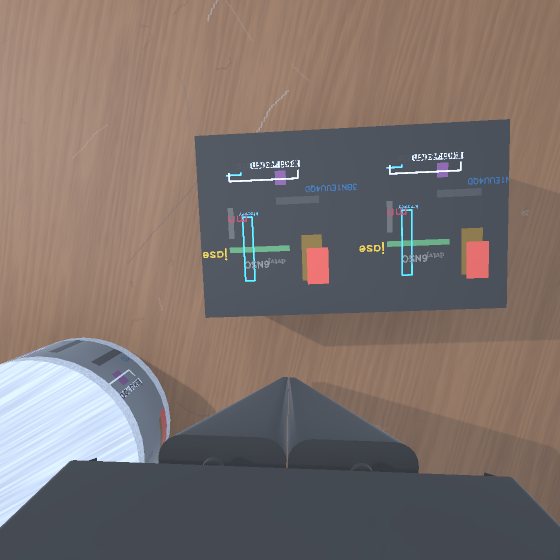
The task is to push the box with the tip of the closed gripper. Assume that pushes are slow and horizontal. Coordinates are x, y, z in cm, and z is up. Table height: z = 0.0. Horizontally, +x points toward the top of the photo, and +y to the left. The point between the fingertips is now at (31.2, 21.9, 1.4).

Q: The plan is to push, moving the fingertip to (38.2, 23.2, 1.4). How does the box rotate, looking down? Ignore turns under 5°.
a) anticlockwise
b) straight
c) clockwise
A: c

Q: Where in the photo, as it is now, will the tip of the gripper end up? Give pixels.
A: (261, 235)

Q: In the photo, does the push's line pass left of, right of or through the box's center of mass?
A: Left of it

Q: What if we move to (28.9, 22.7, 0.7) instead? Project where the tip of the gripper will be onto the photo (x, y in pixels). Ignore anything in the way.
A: (273, 429)

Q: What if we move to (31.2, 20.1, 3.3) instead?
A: (334, 410)

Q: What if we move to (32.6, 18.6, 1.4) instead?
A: (363, 360)
